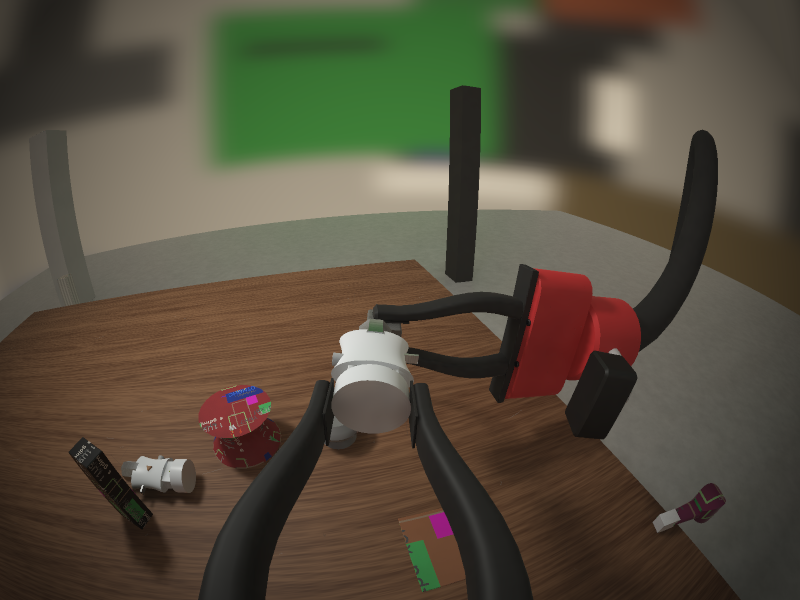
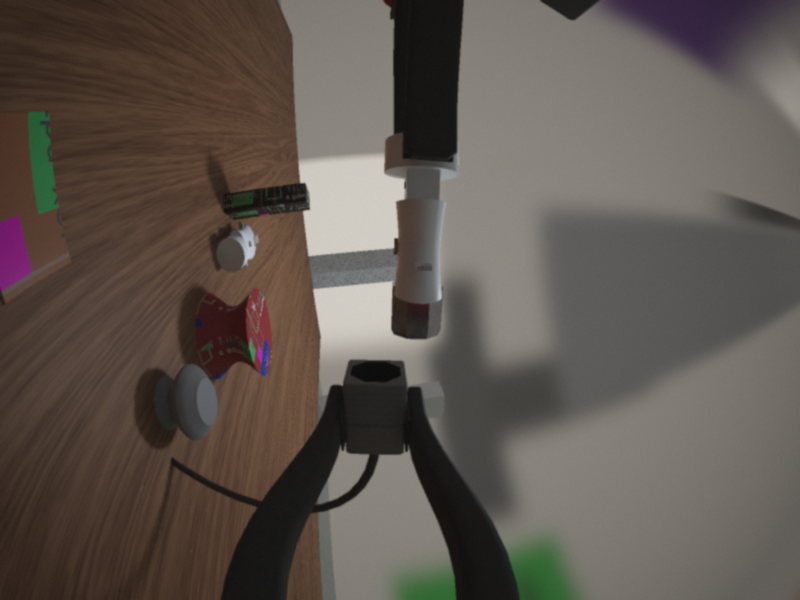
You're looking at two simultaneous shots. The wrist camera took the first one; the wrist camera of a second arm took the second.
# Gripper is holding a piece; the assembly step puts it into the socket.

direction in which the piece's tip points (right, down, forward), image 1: [-0.04, -0.33, 0.94]
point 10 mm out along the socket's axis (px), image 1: [382, 352]
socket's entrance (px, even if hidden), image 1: [382, 344]
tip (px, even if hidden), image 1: [374, 332]
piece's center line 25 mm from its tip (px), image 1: [373, 353]
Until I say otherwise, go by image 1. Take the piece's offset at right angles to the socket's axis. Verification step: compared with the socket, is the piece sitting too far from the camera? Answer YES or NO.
NO
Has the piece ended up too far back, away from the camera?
No
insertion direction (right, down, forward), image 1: [-0.04, -0.33, 0.94]
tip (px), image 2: [415, 332]
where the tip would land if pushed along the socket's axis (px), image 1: [375, 323]
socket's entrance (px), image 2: [375, 371]
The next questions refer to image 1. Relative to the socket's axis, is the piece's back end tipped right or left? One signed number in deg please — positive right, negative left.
0
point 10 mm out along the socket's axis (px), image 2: [376, 345]
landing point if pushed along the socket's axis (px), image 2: [413, 365]
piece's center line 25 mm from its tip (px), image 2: [417, 265]
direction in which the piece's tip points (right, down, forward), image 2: [-0.03, 0.98, 0.21]
